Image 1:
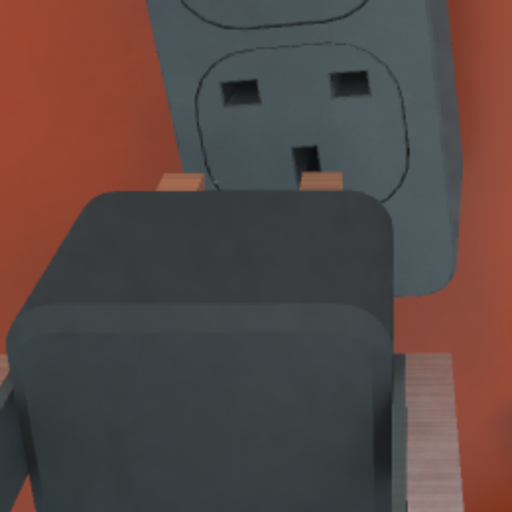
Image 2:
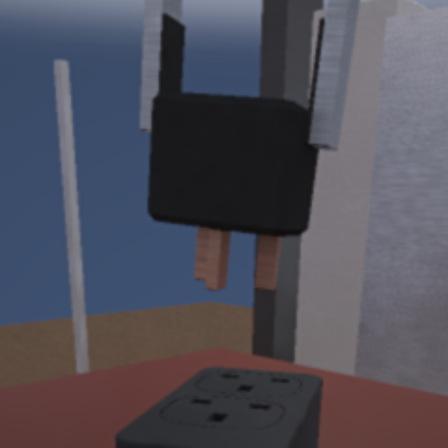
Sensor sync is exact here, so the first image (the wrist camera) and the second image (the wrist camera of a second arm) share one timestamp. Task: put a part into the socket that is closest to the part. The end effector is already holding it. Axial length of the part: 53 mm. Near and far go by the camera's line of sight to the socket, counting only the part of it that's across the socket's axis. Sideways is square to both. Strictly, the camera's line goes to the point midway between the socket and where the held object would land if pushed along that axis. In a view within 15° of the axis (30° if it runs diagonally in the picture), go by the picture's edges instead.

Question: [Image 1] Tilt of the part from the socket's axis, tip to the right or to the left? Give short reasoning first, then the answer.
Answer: Tip at [257, 235]
50 mm back along its center line: [207, 430]
If it were straight, that would be at [172, 432]
The difference has a component of 30.6 px to the right
At about 8.33 px/mm, that's 30.6 / 8.33 = 3.7 mm
Its back end leans asin(3.7 / 50) = 4° that way, so its tip points to the left
Final answer: left
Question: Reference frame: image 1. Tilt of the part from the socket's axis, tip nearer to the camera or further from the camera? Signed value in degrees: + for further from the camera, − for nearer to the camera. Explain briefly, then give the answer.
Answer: Tip at [257, 235]
50 mm back along its center line: [207, 430]
If it were straight, that would be at [172, 432]
The difference has a component of 13.4 px nearer to the camera
At about 6.51 px/mm, that's 13.4 / 6.51 = 2.1 mm
Its back end leans asin(2.1 / 50) = 2° that way, so its tip points further from the camera
Final answer: +2
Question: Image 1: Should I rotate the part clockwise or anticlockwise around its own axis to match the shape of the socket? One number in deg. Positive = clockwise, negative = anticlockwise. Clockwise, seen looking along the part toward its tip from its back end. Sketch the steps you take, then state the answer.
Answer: Across its tip, its midline runs from [171, 235] to [344, 235]
Matched to the socket, that would run from [173, 244] to [343, 226]
So it's rolled about 6° clockwise
Final answer: -6
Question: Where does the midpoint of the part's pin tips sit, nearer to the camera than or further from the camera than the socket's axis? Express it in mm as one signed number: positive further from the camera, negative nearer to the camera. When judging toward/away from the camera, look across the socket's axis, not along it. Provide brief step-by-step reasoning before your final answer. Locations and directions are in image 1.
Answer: Image 1: tip at [257, 235], socket at [302, 133]
Image 2: tip at [224, 287], socket at [223, 411]
Let g be the gap along the axis, d the offset away from image 1's camera, and s the offset to the right in image 1
s ≈ 0.0 mm
In image 1 it looks 18.1 mm out along the axis: 0.42 g + 0.91 d = 18.1
In image 2 it looks 40.5 mm out along the axis: 0.96 g - 0.2 d - 0.21 s = 40.5
Solving: g = 42.3 mm, d = 0.4 mm
Final answer: +0.4
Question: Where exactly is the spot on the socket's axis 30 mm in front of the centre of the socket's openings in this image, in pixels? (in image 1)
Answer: [273, 200]
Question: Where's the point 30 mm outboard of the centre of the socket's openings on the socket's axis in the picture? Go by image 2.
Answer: [224, 325]
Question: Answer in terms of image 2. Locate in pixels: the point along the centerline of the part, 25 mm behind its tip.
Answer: [231, 204]
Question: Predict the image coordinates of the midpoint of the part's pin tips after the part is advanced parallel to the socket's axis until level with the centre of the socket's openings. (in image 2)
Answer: [222, 411]
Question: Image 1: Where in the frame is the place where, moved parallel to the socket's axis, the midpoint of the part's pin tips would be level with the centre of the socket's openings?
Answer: [301, 135]
